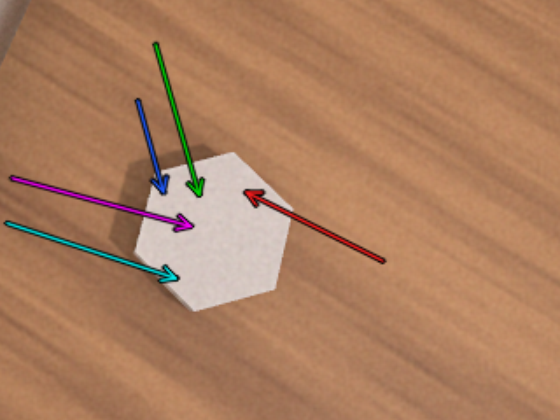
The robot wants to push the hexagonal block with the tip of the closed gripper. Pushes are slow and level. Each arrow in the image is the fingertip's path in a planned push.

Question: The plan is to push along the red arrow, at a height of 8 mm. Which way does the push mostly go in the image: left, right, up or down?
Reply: left

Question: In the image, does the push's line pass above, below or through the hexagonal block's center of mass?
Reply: Above it

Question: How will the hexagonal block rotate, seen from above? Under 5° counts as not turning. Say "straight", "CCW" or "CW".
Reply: CCW
